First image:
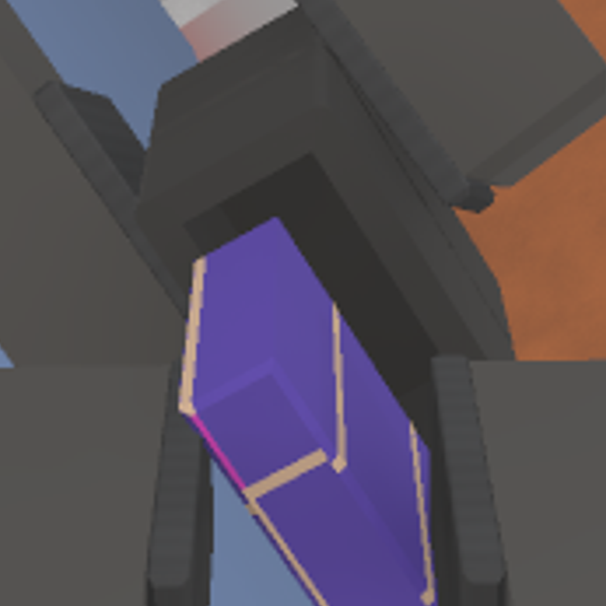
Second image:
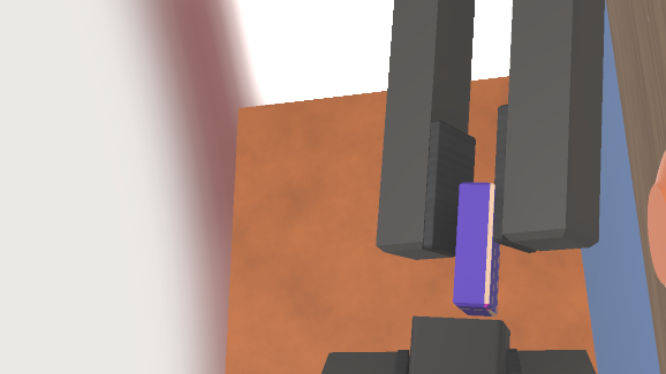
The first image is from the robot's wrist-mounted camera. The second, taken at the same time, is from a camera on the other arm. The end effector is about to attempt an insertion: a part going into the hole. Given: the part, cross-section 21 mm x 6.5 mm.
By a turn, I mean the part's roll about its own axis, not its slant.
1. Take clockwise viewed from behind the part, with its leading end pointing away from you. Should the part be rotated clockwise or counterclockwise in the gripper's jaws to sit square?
clockwise
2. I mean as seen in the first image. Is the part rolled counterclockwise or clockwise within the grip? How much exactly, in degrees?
counterclockwise, 30.1°
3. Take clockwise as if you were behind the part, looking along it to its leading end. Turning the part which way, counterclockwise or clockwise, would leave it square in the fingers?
clockwise
